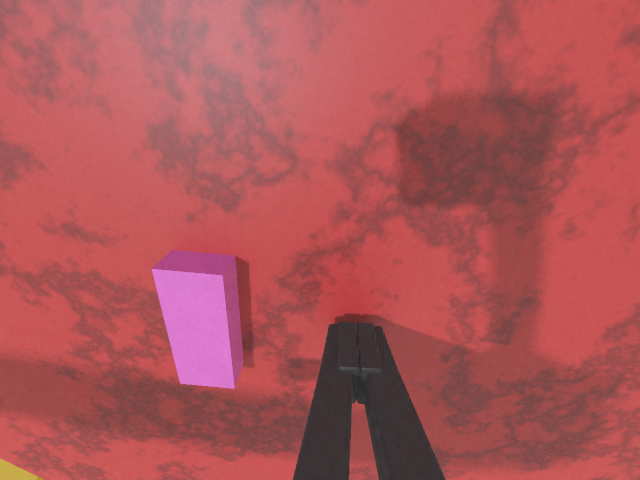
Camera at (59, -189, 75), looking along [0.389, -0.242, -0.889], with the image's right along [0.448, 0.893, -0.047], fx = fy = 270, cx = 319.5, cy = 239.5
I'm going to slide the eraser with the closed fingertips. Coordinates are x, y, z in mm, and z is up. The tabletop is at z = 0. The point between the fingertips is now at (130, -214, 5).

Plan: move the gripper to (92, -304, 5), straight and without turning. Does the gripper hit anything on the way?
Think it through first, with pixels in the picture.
Path of the gripper's tip: (354, 338) to (97, 341)
Height above the table: 5 mm to 5 mm
After 33 mm, a finger hits the eraser at (228, 341).
Answer: Yes.

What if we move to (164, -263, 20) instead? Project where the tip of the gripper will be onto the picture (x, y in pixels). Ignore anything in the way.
(277, 460)

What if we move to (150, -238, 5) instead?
(320, 387)

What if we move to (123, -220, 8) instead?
(333, 337)
